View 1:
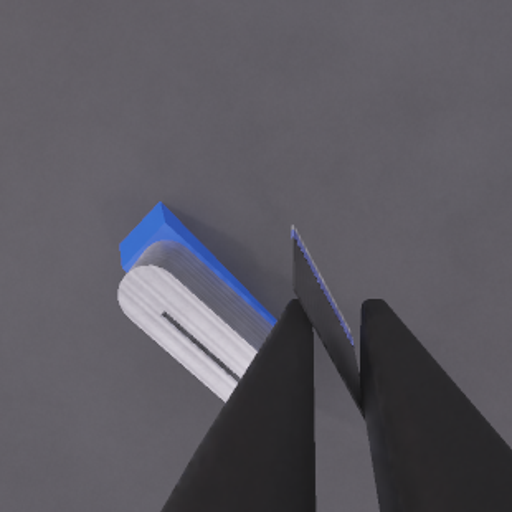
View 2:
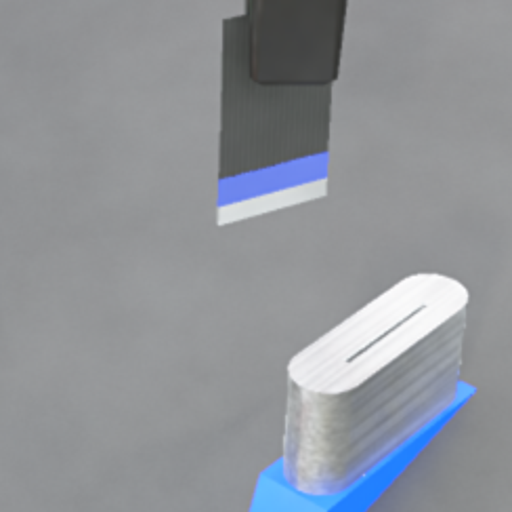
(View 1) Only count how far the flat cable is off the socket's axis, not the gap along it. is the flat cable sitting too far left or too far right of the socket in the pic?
too far right
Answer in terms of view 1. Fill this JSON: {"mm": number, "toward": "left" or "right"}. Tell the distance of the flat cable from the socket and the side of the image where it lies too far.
{"mm": 21.4, "toward": "right"}
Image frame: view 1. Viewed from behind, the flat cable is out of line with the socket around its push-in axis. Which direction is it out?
Clockwise
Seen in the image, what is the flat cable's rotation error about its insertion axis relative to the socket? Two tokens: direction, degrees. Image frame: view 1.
clockwise 18.4
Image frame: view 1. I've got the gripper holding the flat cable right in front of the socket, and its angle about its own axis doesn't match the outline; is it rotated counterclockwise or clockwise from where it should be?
It's rotated 18.4° clockwise from where it should be.
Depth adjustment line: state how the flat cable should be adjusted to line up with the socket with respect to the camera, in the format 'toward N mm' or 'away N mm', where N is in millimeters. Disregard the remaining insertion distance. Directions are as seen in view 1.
away 24.5 mm
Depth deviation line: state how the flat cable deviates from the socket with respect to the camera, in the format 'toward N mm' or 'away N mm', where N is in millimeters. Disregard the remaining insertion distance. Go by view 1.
toward 24.5 mm
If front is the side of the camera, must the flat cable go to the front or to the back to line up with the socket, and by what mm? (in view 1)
To the back, 24.5 mm.
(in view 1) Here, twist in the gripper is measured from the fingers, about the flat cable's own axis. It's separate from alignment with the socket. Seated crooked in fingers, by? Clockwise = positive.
-27.3°
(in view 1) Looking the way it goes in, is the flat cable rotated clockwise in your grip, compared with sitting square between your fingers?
No
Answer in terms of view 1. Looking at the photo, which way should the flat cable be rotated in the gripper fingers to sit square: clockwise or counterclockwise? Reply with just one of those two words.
clockwise
